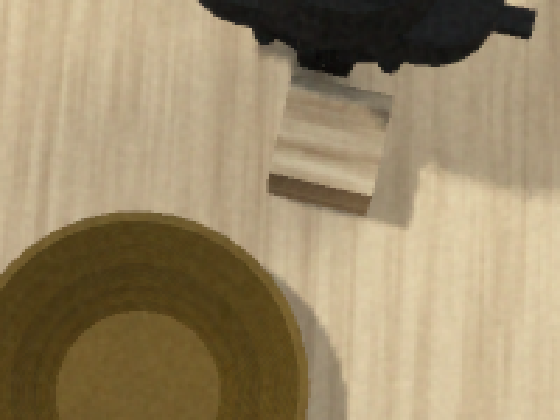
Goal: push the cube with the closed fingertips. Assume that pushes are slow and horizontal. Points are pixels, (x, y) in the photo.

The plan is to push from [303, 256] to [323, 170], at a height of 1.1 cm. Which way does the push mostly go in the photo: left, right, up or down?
up

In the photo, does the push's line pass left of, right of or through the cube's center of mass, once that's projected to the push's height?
Through it

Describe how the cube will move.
It slides along with almost no turn.
